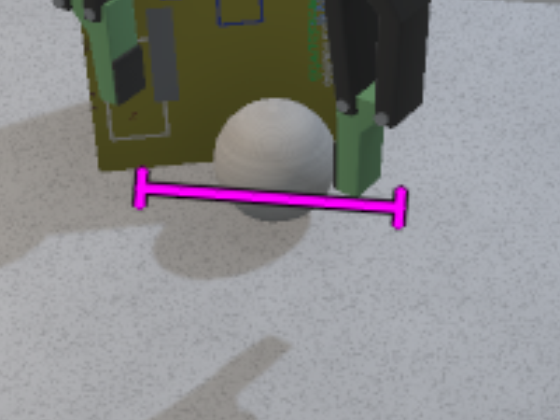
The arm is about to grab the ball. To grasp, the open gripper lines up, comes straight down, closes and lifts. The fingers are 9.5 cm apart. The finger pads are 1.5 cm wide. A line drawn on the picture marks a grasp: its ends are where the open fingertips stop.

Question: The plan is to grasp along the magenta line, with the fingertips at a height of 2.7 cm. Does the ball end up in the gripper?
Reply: No.
